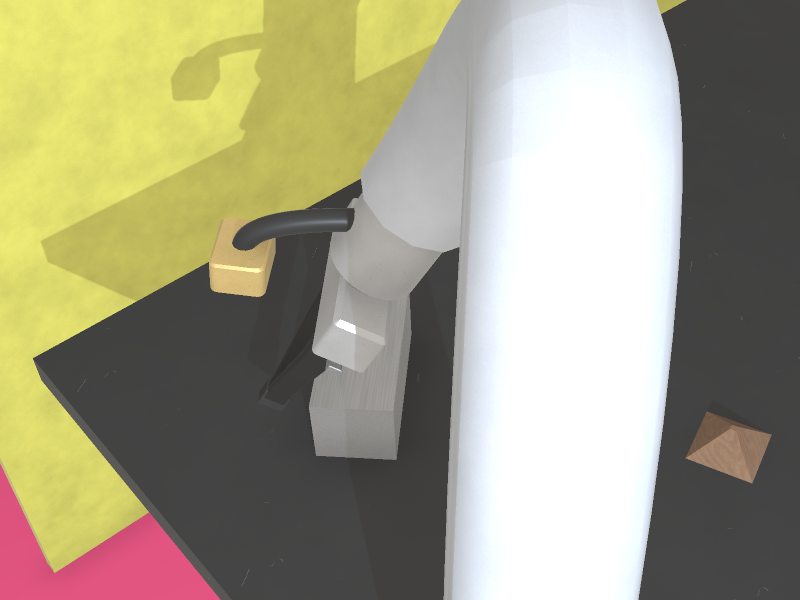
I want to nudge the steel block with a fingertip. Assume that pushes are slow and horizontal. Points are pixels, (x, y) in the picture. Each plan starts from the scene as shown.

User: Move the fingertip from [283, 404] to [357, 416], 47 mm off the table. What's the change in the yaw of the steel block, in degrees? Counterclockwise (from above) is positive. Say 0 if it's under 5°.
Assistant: 30

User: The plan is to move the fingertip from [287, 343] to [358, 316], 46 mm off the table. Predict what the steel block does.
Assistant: It slides, and turns clockwise by about 30° (seen from above).

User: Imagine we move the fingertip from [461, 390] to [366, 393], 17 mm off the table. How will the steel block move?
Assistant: It slides, and turns clockwise by about 20° (seen from above).

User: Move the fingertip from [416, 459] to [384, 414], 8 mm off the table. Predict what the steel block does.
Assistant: It slides, and turns clockwise by about 15° (seen from above).
